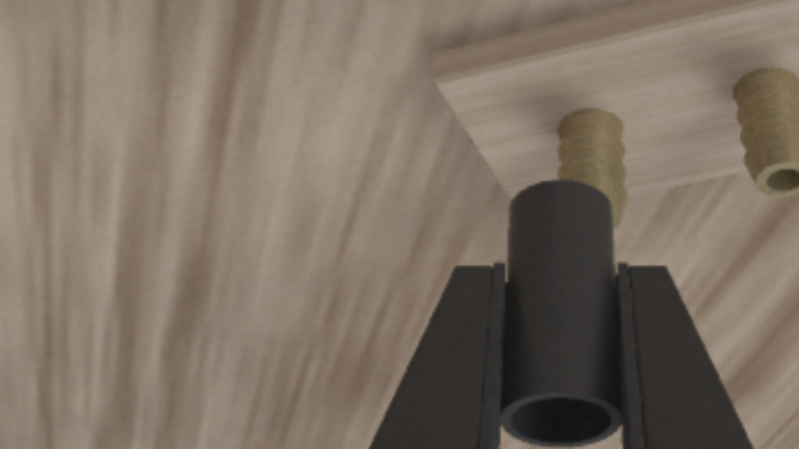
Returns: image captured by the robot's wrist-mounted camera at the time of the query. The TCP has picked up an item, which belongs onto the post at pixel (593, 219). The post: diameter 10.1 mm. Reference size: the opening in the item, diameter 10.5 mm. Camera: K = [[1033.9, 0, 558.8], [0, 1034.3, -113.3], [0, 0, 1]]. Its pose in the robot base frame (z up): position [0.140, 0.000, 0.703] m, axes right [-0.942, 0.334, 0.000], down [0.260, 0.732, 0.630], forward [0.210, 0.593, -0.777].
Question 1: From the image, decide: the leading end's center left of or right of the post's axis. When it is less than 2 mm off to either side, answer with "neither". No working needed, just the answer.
Left
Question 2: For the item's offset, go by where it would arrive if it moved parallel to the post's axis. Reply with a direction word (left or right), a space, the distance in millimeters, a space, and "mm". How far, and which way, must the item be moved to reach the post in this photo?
right 4.2 mm
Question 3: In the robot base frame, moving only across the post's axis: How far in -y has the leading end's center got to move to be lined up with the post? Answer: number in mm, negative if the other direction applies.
-17.5
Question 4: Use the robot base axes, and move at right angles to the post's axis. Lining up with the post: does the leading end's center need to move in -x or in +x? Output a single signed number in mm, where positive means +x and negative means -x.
1.3
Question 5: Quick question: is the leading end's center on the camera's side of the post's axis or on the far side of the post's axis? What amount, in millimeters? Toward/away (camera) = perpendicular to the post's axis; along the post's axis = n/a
17.0 mm to the camera's side
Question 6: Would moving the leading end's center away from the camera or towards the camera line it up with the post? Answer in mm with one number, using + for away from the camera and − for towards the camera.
17.0
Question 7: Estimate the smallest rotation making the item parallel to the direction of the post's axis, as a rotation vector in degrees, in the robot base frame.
[0, 0, 0]
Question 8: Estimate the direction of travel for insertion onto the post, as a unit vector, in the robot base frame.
[0.00, 0.00, -1.00]
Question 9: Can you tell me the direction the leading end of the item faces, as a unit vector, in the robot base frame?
[0.00, 0.00, -1.00]
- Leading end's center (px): (560, 208)
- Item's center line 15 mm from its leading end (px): (560, 325)
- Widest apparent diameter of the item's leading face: 103 px
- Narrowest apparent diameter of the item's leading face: 60 px
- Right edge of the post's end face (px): (621, 218)
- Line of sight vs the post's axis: 57°
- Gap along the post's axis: 9.7 mm
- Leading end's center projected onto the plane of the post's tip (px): (560, 144)
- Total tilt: 0°
